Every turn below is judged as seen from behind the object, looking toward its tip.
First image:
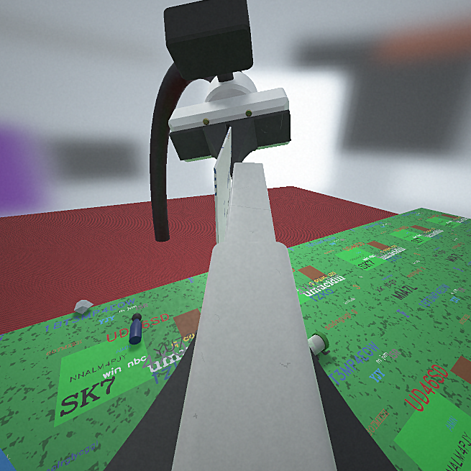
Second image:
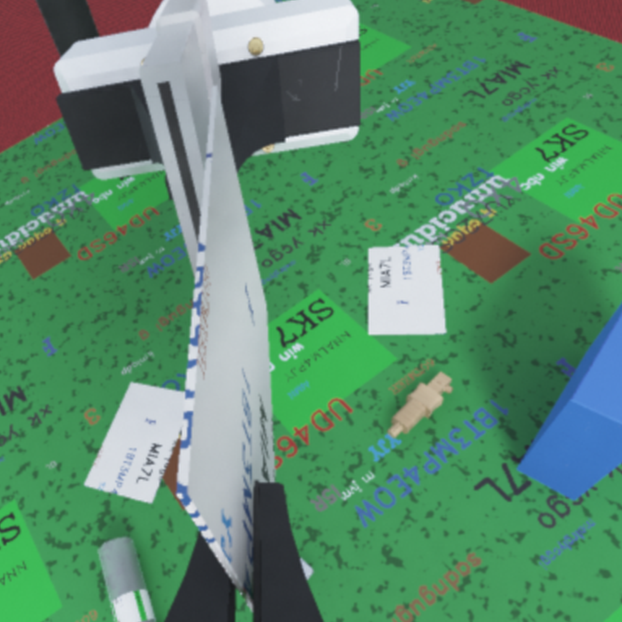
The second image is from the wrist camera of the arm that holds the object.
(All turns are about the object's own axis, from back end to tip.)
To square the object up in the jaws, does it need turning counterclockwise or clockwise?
clockwise
